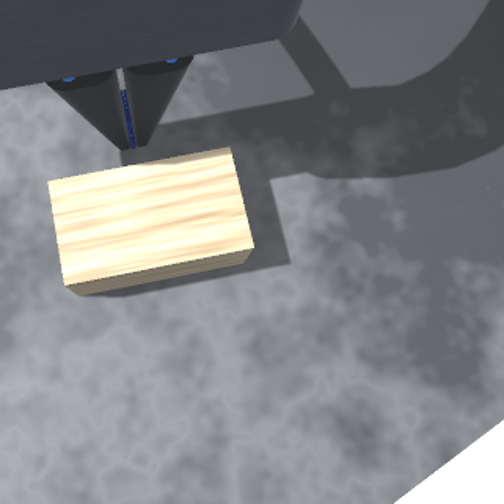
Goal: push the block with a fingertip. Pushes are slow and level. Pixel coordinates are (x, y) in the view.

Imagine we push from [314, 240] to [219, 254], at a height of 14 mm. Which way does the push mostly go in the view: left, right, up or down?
left

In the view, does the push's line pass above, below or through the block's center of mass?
Below it

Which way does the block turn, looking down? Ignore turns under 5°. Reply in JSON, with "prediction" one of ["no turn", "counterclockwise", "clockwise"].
{"prediction": "clockwise"}
